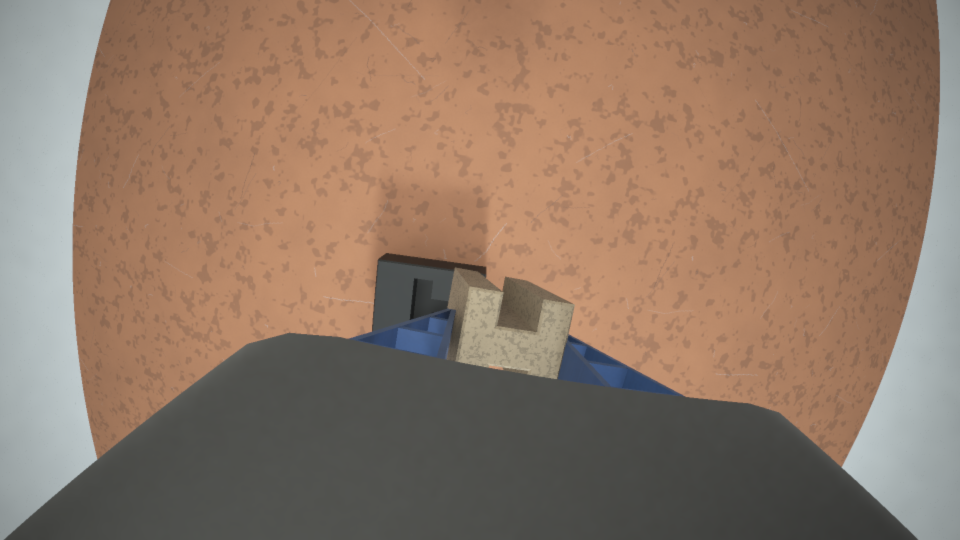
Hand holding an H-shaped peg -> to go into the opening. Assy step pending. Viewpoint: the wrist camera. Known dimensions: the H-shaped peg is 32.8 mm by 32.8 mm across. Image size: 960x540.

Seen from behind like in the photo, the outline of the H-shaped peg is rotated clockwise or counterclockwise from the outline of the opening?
clockwise
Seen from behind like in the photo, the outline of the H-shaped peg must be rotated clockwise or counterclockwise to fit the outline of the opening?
counterclockwise
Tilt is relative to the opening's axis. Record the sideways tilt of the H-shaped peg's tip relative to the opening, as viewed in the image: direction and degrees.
Left, 6°
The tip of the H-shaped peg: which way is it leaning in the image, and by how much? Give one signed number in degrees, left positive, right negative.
6°
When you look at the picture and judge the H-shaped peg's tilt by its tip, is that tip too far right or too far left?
The tip is too far left.
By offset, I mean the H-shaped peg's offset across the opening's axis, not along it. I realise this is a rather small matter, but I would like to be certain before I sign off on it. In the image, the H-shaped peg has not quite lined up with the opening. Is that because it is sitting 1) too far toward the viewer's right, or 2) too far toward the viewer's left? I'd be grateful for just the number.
1
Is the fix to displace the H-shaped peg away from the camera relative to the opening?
Yes
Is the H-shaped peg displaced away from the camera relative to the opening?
No
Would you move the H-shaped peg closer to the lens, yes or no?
No
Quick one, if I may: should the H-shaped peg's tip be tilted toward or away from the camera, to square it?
Toward
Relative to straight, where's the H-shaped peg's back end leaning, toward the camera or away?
It's leaning toward the camera.
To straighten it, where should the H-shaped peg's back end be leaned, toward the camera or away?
It should be leaned away from the camera.
